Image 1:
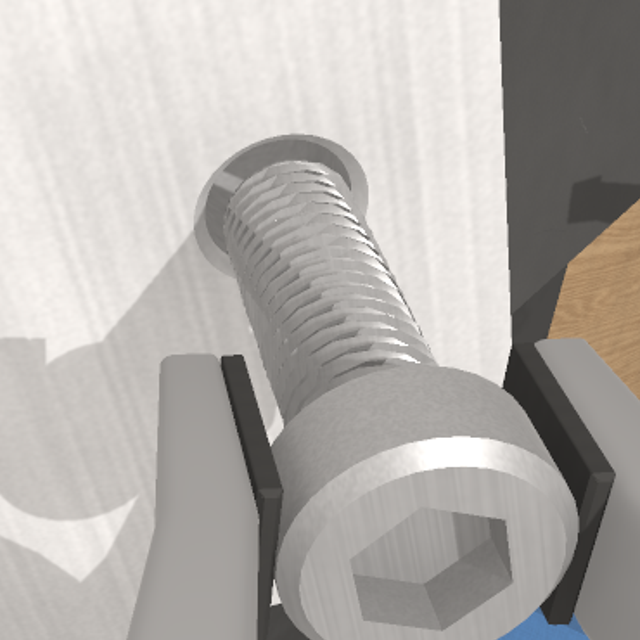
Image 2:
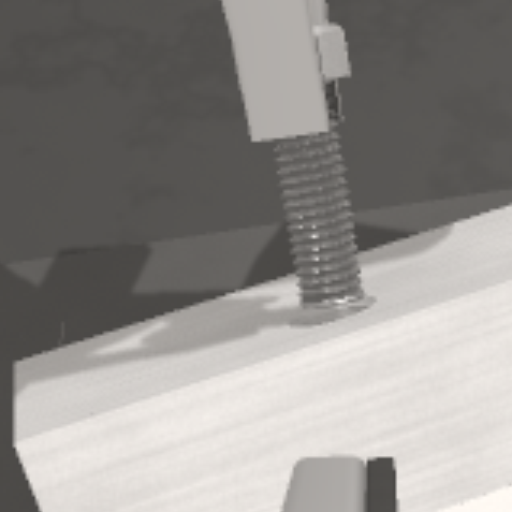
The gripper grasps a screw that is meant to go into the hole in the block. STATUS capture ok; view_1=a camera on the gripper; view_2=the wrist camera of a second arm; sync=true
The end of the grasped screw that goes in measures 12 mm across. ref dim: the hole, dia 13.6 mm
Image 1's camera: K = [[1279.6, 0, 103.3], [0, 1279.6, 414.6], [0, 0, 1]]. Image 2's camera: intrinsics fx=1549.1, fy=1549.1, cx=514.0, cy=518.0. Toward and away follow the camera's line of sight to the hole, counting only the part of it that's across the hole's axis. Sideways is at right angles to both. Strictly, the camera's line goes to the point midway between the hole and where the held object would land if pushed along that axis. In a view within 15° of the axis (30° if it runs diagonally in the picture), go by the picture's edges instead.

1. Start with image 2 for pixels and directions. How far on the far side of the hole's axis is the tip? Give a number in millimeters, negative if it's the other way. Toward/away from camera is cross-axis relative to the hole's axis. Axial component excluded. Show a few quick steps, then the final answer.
Image 2: tip at [332, 301], hole at [332, 311]
Image 1: tip at [287, 217], hole at [281, 212]
Let g be the gap along the axis, d the offset away from image 2's camera, and s the offset to the right in image 2
s ≈ 0.6 mm
In image 2 it looks 1.7 mm out along the axis: 0.98 g + 0.21 d = 1.7
In image 1 it looks 0.3 mm across the axis (right is positive): -0.96 d + 0.28 s = 0.3
Solving: g = 1.8 mm, d = -0.1 mm
Final answer: -0.1

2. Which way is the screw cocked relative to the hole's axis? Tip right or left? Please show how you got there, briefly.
Tip at [332, 301]
20 mm back along its center line: [313, 186]
If it were straight, that would be at [298, 189]
The difference has a component of 14.9 px right
At about 5.86 px/mm, that's 14.9 / 5.86 = 2.5 mm
Its tail end leans asin(2.5 / 20) = 7° that way, so its tip points left
Final answer: left

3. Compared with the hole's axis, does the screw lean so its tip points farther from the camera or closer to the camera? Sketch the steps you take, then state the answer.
If it were straight, the screw would be seen about 79° from end-on
It's seen about 81° from end-on
Its tail end leans 81 - 79 = 2° farther from the camera, so its tip points closer to the camera
Final answer: closer
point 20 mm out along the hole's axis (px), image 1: [339, 355]
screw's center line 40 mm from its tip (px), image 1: [407, 509]
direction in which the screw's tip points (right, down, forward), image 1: [-0.08, -0.59, 0.80]
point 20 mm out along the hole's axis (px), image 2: [298, 200]
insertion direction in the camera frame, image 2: [0.25, 0.90, 0.36]
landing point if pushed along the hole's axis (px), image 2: [335, 310]
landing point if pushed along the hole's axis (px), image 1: [282, 206]
